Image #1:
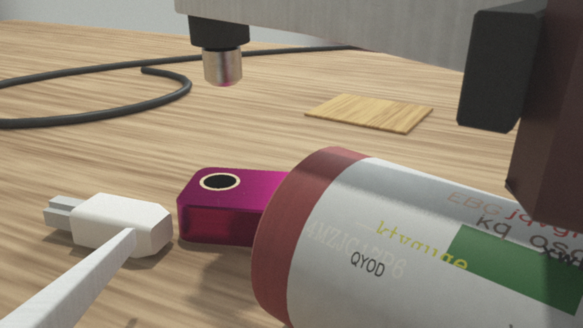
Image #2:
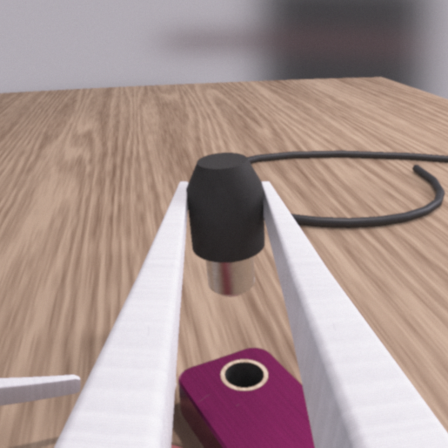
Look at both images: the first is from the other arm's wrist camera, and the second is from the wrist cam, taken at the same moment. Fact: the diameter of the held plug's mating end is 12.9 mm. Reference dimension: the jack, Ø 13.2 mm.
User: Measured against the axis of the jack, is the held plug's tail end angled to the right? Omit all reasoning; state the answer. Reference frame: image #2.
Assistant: no
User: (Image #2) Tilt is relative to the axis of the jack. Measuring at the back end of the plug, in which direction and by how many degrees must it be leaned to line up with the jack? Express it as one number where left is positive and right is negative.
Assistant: -4°
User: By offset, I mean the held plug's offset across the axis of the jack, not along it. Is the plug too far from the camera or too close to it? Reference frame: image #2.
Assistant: Too close to the camera, by 8.9 mm.
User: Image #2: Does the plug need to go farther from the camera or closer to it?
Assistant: Farther from the camera, by 8.9 mm.
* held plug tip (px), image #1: [224, 83]
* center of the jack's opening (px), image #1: [220, 181]
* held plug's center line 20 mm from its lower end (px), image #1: [219, 22]
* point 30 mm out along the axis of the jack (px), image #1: [216, 108]
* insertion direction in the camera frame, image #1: [-0.02, 0.92, 0.40]
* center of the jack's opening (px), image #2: [244, 374]
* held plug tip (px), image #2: [231, 287]
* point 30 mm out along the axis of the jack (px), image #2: [246, 304]
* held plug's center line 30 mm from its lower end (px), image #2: [224, 189]
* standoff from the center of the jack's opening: 41.8 mm
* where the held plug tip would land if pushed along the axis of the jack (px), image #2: [230, 392]
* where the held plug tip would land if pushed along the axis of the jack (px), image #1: [228, 191]
